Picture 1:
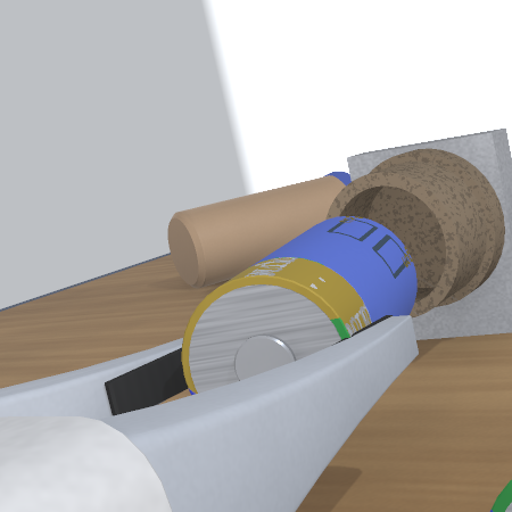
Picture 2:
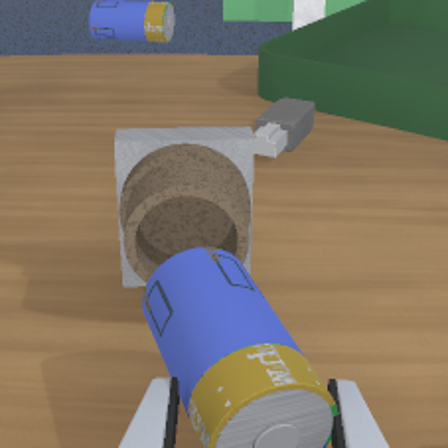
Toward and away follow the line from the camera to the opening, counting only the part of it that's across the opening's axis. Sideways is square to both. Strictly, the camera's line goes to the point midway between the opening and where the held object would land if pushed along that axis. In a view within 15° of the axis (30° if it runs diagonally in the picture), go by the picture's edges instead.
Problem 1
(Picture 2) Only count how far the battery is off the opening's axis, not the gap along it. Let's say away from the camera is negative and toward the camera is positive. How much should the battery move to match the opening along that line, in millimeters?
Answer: +2.3 mm
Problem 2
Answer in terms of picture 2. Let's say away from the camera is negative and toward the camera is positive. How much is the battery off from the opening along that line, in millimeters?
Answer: -2.3 mm
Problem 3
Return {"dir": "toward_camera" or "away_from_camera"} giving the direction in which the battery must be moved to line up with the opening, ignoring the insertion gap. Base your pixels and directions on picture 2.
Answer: {"dir": "toward_camera"}
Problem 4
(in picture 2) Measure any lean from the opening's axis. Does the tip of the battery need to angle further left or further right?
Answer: Further right
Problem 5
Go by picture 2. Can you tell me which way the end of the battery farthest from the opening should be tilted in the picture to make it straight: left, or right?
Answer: Left
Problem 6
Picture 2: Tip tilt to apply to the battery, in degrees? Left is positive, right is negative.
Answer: -15.0°
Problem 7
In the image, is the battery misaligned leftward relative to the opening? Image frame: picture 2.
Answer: No
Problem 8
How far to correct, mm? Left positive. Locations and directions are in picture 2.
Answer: 1.7 mm
